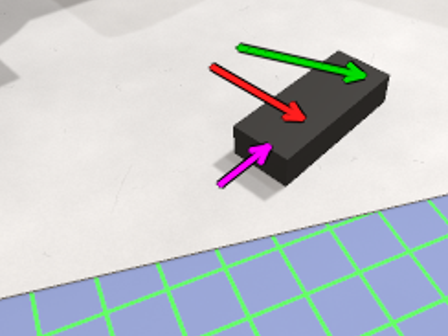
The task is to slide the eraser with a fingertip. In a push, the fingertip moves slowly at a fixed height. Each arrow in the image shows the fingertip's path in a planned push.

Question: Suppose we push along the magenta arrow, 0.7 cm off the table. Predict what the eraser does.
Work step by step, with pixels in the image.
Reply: The push goes from (220, 184) to (267, 147).
In the image, it goes mostly right.
The center of mass is at (314, 112).
The push's line passes through the center of mass.
Pushing right, through the center of mass, slides it with almost no turn.
Answer: It slides along with almost no turn.
